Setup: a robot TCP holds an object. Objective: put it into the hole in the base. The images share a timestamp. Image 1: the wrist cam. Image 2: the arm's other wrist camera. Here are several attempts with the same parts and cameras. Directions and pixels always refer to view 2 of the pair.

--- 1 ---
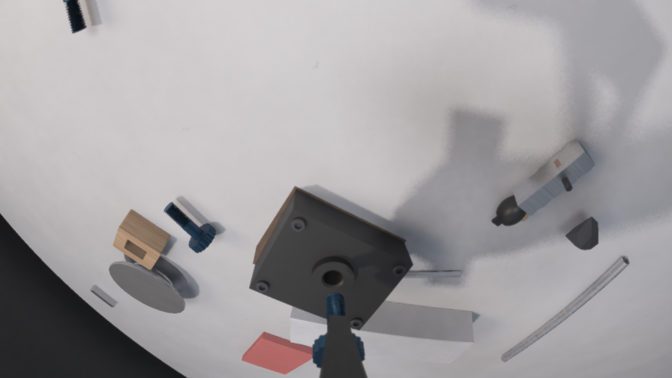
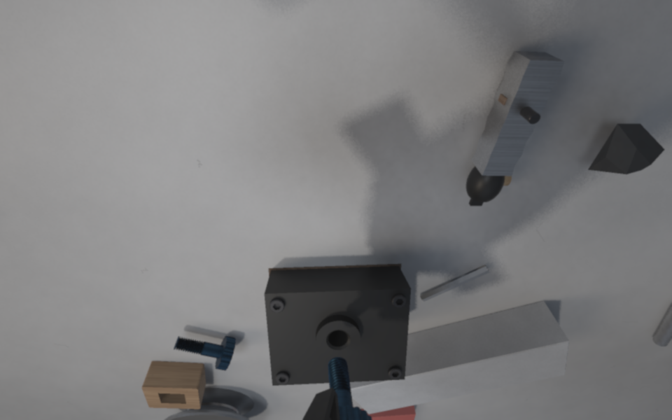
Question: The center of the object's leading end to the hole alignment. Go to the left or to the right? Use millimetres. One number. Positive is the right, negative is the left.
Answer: 1
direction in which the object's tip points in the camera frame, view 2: [-0.06, -0.35, 0.94]

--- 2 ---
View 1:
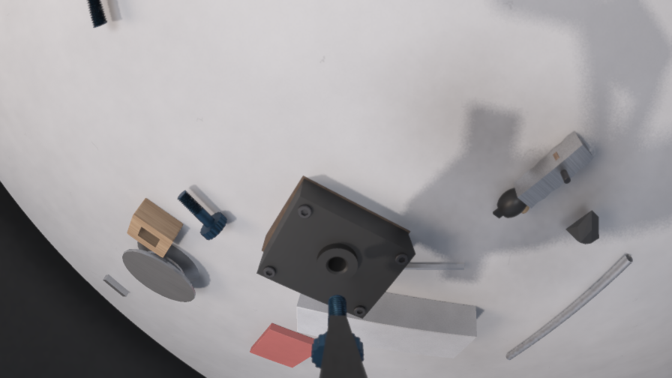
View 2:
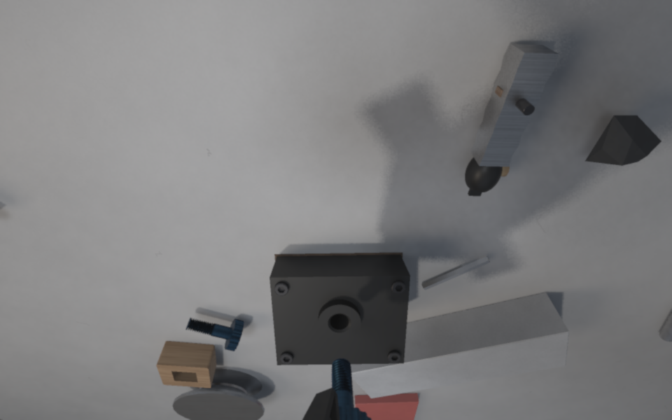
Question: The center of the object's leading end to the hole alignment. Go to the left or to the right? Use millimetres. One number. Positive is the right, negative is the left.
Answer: 0
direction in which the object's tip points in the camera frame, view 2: [0.00, -0.33, 0.94]

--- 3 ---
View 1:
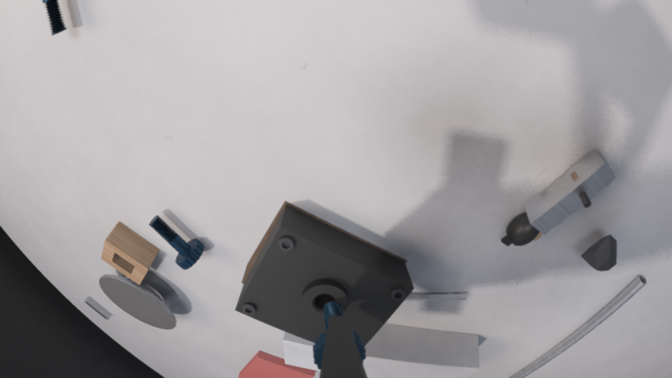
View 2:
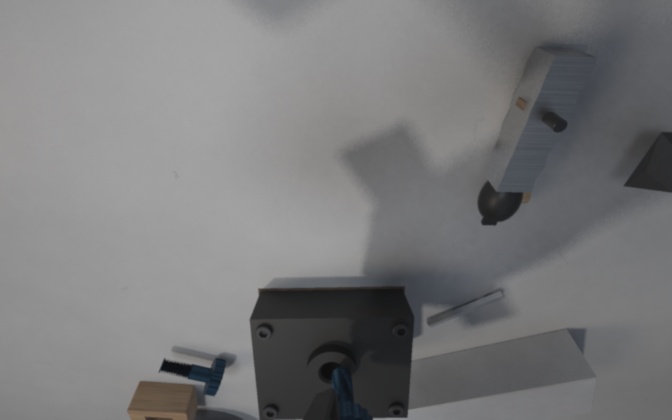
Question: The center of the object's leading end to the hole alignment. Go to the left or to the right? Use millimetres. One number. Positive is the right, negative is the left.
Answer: -4
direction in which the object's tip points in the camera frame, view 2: [-0.01, -0.17, 0.99]
